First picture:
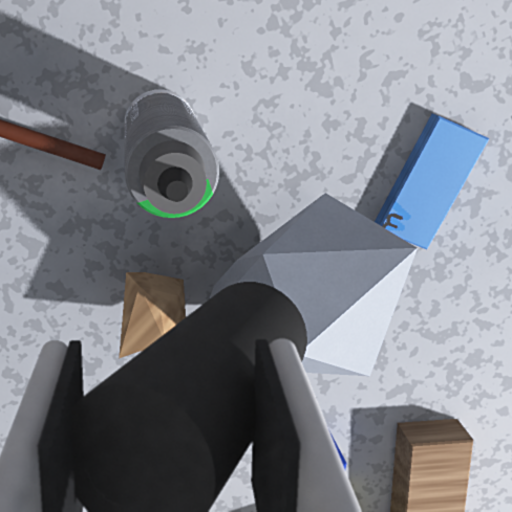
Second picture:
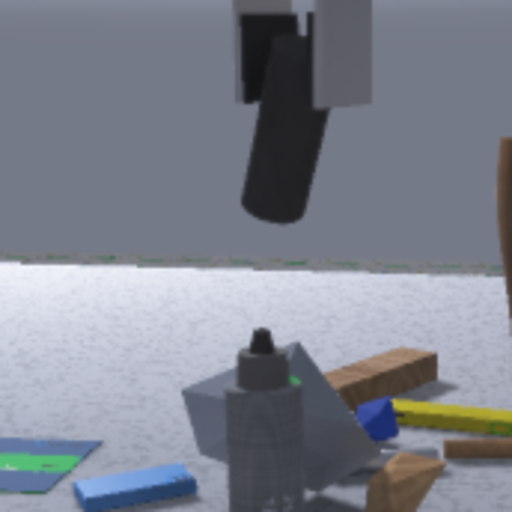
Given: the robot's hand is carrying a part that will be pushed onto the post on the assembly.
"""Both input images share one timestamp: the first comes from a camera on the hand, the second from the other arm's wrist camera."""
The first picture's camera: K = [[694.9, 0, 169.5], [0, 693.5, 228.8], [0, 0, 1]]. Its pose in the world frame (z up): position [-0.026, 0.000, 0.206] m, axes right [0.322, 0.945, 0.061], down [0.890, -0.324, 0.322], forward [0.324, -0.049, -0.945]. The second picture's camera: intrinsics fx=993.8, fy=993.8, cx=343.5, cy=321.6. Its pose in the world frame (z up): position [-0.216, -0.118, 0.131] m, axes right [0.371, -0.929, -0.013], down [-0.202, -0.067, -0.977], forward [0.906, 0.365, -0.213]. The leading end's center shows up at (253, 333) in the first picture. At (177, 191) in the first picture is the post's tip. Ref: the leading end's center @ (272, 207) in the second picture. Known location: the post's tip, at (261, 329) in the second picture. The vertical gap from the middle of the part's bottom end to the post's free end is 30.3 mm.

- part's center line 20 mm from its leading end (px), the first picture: (214, 376)
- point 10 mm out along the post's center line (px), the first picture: (180, 206)
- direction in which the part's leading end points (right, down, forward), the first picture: [0.38, -0.16, 0.91]
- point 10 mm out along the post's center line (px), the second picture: (260, 292)
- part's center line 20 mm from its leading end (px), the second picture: (287, 142)
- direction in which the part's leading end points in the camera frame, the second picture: [-0.23, 0.79, 0.57]
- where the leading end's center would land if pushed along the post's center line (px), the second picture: (275, 314)
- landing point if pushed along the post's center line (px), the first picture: (228, 265)
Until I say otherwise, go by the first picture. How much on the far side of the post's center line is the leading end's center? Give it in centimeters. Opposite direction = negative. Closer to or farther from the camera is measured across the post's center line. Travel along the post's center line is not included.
+1.9
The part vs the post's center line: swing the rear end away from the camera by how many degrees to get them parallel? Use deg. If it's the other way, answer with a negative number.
+17
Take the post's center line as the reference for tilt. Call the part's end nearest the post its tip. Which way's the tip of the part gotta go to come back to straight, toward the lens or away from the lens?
Toward
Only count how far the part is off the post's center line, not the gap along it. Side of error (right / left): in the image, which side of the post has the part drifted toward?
Right
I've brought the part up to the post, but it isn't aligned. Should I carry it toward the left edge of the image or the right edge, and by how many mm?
The left edge, 5 mm
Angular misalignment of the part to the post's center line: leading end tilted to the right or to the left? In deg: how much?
right, 22°
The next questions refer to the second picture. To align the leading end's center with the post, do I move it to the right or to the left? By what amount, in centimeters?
left, 0.4 cm
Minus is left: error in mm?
4 mm
